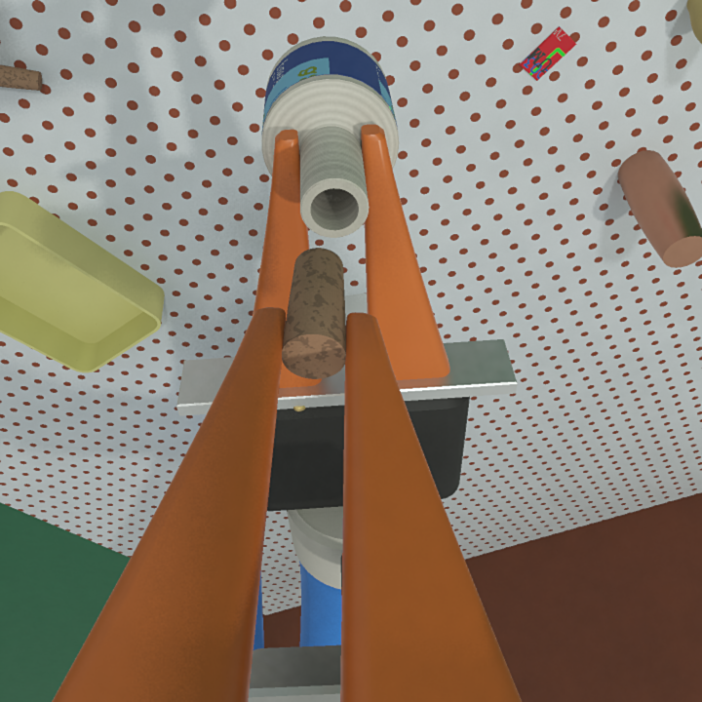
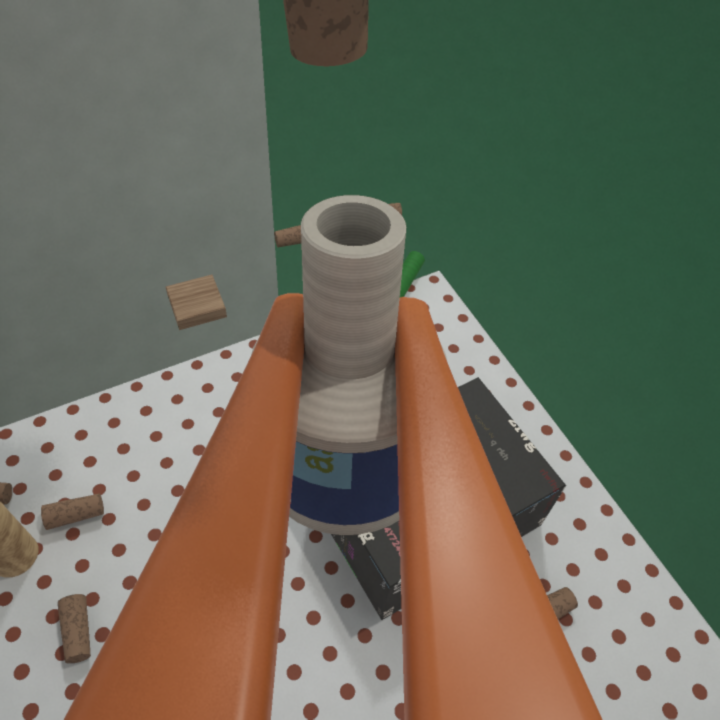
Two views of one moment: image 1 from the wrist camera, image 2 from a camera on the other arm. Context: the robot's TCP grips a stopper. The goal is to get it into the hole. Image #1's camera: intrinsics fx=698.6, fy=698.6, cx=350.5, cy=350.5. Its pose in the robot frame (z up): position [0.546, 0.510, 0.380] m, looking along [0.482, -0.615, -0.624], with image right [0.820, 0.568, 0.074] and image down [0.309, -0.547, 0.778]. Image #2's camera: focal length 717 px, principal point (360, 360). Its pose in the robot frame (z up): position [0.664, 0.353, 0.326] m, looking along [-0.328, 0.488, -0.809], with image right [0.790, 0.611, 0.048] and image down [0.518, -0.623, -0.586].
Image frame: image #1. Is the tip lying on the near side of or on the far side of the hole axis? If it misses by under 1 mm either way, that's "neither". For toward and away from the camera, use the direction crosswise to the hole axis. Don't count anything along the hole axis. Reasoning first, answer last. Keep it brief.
Image #1: tip at (318, 267), hole at (334, 209)
Image #2: tip at (328, 47), hole at (353, 223)
Let g be the gap along the axis, d the offset away from image #1's camera, and s the offset to the right in image #1
s ≈ -4.2 mm
In image #1 it looks 11.8 mm out along the axis: 0.53 g + 0.85 d + 0.02 s = 11.8
In image #2 it looks 23.2 mm out along the axis: 0.82 g - 0.58 d - 0.02 s = 23.2
Solving: g = 26.4 mm, d = -2.5 mm
=> near side
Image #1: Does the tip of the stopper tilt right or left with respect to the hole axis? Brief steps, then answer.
Tip at (318, 267)
20 mm back along its center line: (315, 332)
If it were straight, that would be at (320, 329)
The difference has a component of 5.8 px left
At about 5.17 px/mm, that's 5.8 / 5.17 = 1.1 mm
Its tail end leans asin(1.1 / 20) = 3° that way, so its tip points right
=> right
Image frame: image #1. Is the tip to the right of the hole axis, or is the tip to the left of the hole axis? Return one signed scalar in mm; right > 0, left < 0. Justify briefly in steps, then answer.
Tip at (318, 267), hole at (334, 209)
Gap along the axis ≈ 26.5 mm
Pushed straight in, it lands at (317, 201)
Its miss has a component of 17.2 px left
Scale that way ≈ 4.12 px/mm
Offset = 17.2 / 4.12 = 4.2 mm
=> -4.2
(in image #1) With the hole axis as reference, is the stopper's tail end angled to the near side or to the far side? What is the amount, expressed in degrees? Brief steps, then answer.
Tip at (318, 267)
20 mm back along its center line: (315, 332)
If it were straight, that would be at (320, 329)
The difference has a component of 3.3 px to the far side
At about 3.86 px/mm, that's 3.3 / 3.86 = 0.9 mm
Its tail end leans asin(0.9 / 20) = 3° that way, so its tip points to the near side
=> far side, 3°
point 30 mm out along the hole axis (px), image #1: (339, 285)
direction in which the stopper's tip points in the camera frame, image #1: [0.00, -0.72, 0.70]
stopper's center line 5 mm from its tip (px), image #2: (326, 9)
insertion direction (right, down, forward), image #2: [-0.03, 0.69, 0.72]
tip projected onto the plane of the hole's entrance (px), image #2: (328, 213)
